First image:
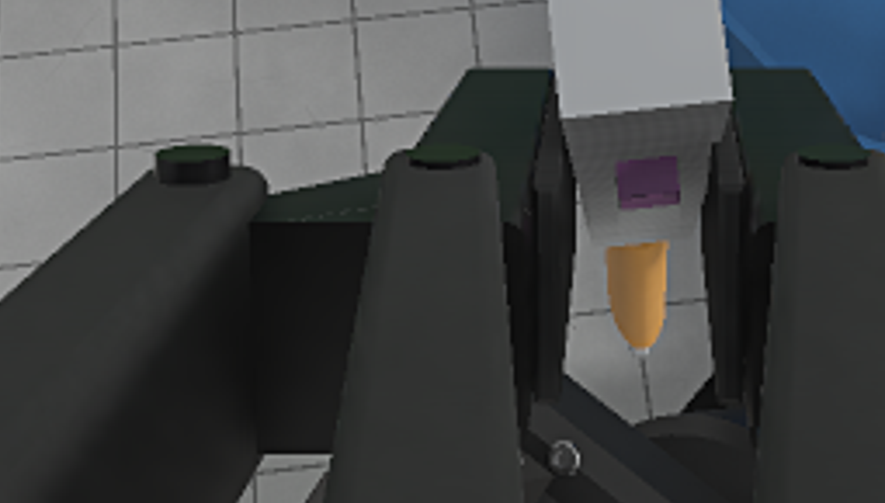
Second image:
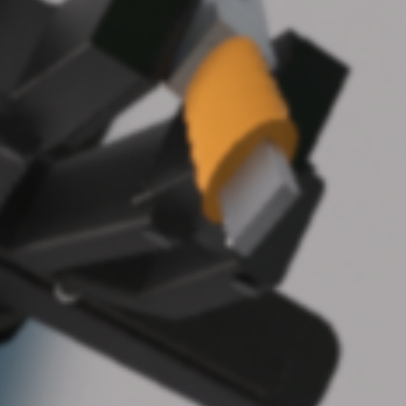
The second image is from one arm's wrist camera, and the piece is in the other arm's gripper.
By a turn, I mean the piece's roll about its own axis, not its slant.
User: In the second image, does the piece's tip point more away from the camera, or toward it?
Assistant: Toward
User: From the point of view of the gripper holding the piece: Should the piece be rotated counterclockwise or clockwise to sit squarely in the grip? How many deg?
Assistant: Clockwise, 7 degrees
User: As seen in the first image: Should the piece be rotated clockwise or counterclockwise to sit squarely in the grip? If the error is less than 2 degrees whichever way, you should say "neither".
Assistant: Clockwise
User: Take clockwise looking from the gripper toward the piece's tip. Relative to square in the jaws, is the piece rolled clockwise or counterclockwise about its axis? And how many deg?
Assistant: Counterclockwise, 7 degrees
